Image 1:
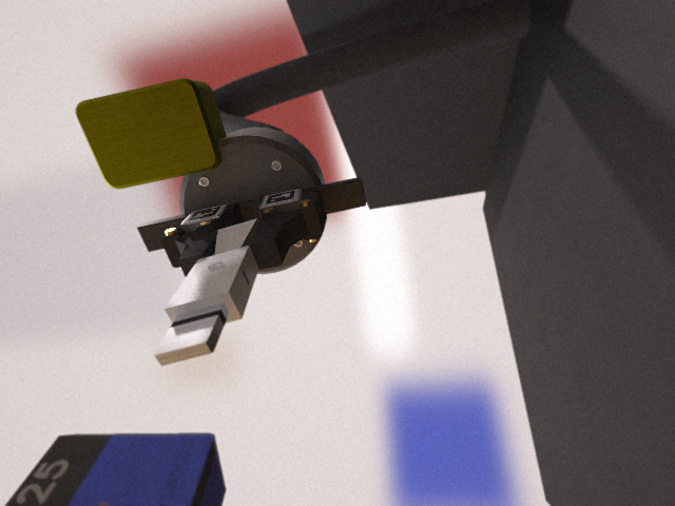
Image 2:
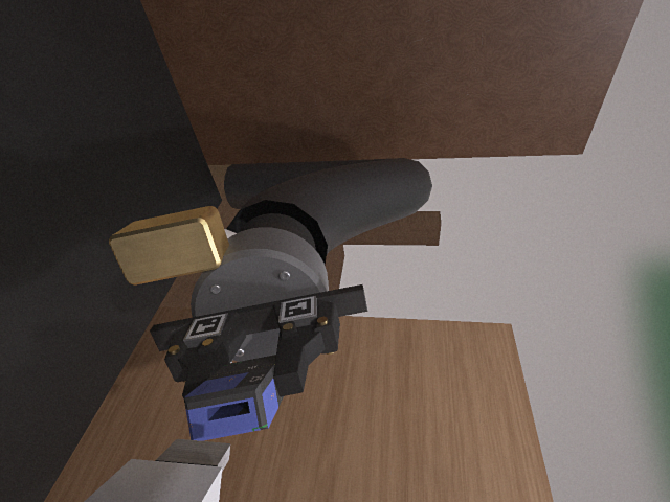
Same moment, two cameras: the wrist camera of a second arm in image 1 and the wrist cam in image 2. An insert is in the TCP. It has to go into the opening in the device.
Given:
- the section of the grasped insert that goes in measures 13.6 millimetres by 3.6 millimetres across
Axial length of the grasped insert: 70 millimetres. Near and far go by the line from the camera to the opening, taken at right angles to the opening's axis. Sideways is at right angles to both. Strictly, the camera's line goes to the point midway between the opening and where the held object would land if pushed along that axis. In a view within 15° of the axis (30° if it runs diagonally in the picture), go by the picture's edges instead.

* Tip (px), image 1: (183, 354)
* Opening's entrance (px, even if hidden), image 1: (141, 452)
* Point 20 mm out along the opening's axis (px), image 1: (184, 369)
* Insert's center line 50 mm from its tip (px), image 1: (231, 258)
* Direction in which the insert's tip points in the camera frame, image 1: [0.03, 0.43, -0.90]
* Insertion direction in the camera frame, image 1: [0.01, 0.43, -0.90]
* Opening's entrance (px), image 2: (227, 411)
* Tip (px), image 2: (203, 448)
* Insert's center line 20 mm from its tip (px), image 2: (165, 498)
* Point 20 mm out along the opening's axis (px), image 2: (202, 441)
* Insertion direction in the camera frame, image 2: [0.03, 0.05, 1.00]
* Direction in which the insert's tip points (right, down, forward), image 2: [0.00, 0.06, 1.00]
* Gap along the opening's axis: 24.9 mm
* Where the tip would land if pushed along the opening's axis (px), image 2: (234, 409)
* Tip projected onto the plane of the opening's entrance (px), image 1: (129, 452)
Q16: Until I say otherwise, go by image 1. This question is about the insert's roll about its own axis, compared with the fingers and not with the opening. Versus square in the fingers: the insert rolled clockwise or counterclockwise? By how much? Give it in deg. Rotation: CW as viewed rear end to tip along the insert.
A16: Clockwise, 5 deg
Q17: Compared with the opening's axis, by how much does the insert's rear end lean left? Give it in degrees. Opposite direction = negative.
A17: 2
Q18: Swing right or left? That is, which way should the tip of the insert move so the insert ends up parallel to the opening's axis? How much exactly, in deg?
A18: Left, 2 deg
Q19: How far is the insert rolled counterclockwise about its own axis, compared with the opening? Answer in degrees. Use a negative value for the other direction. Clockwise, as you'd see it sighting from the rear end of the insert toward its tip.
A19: -16
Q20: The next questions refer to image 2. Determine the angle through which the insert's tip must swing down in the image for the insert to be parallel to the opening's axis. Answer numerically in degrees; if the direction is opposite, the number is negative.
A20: -1
